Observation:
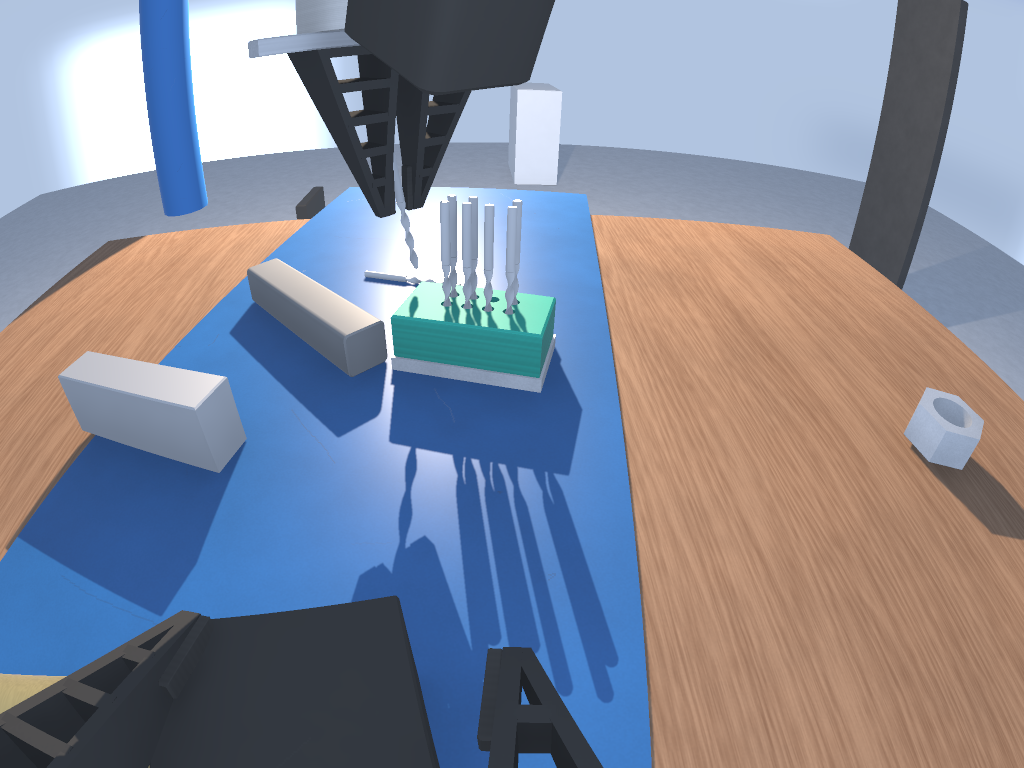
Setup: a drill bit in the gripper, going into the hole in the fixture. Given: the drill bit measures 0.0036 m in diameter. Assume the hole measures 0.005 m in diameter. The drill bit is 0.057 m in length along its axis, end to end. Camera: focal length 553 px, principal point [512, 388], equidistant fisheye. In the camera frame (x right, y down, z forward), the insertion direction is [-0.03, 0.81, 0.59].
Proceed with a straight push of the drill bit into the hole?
Not yet. Swing the drill bit's tail end 8 degrees right and 8 degrees away from the camera, pivoting on its bottom. Shift the drill bit 32 mm right and 18 mm toward the camera. Then slide it straight in.
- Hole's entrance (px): [493, 299]
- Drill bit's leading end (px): [415, 266]
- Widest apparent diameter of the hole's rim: 12 px
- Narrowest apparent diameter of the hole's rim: 5 px
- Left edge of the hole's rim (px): [487, 299]
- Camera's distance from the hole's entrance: 22.6 cm
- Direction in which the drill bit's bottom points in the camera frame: [0.10, 0.71, 0.69]
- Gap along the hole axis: 8 mm
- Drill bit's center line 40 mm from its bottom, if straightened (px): [411, 176]
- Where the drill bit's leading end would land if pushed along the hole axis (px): [416, 282]
